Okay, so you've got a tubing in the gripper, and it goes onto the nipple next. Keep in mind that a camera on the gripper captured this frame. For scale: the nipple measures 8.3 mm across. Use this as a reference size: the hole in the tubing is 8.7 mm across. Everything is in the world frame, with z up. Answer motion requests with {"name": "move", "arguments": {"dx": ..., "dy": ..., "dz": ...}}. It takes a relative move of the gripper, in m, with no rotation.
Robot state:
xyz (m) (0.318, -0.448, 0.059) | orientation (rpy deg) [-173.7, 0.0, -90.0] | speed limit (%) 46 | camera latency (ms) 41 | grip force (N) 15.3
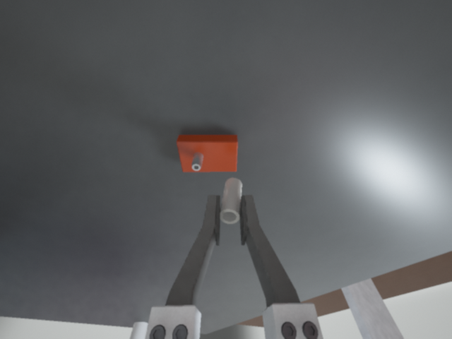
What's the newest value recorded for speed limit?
46%
